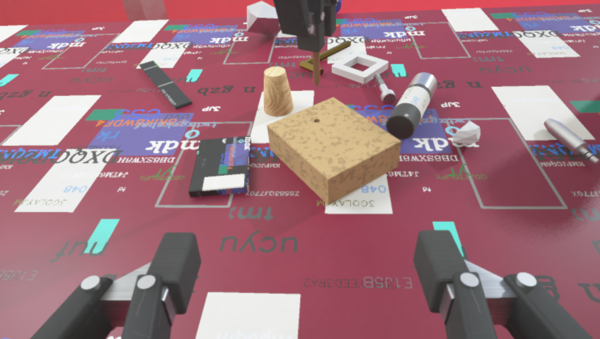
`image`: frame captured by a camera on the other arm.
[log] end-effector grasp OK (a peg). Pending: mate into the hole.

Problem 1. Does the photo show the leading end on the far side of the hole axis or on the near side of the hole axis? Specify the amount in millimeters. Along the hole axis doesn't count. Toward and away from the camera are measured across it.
0.4 mm to the far side

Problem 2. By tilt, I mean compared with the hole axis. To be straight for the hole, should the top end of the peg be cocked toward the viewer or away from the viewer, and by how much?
Toward the viewer, 10°

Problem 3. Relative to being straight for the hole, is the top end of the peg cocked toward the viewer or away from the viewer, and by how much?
Away from the viewer, 10°

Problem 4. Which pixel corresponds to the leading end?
[316, 85]

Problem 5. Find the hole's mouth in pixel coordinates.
[316, 120]

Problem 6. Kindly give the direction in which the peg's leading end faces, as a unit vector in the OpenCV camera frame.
[0.03, 0.86, 0.51]

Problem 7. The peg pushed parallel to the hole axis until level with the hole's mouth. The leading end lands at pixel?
[318, 120]

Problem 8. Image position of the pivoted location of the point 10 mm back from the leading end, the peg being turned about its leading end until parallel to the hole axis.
[316, 71]

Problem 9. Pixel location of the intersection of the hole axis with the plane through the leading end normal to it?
[315, 85]
